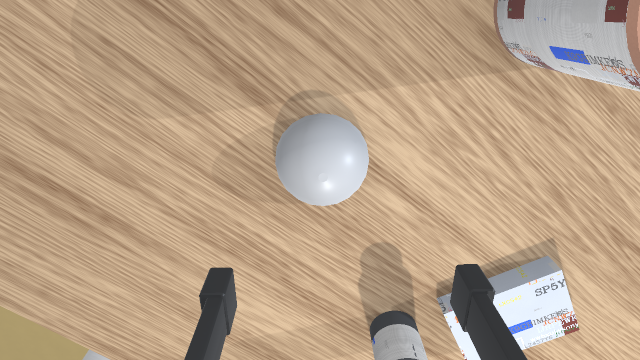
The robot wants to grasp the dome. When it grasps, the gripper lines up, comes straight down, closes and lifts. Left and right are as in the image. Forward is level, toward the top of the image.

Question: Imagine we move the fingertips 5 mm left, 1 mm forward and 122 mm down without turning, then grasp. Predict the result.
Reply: It's held firmly, and lifts cleanly.

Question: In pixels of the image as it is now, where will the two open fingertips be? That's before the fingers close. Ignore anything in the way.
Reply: [262, 163] and [383, 161]

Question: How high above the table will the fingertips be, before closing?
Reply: 9 mm
